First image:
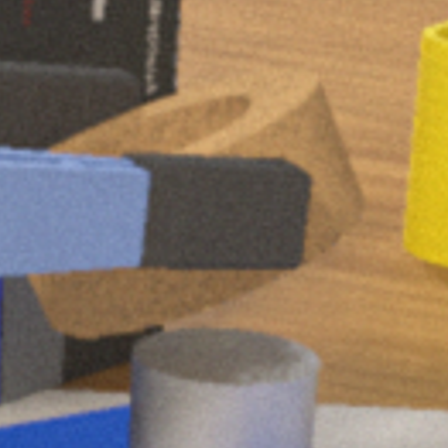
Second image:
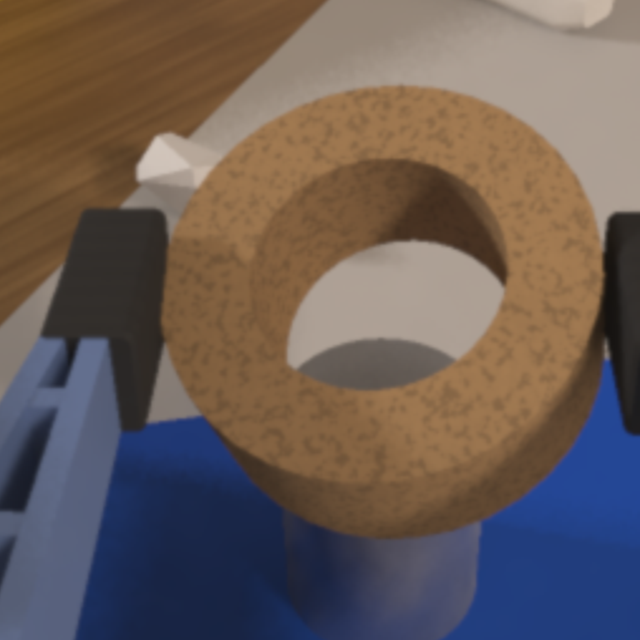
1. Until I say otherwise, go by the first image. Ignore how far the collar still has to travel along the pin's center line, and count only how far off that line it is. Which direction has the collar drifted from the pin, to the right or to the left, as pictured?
It has drifted to the left.
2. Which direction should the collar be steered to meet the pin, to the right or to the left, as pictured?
It should be steered to the right.
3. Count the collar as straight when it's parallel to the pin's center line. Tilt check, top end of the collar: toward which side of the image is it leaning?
Left
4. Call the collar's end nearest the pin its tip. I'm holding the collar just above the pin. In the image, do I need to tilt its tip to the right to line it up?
No
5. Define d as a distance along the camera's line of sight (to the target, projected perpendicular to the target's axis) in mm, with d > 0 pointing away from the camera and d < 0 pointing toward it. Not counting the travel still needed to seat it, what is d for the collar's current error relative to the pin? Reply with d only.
-4
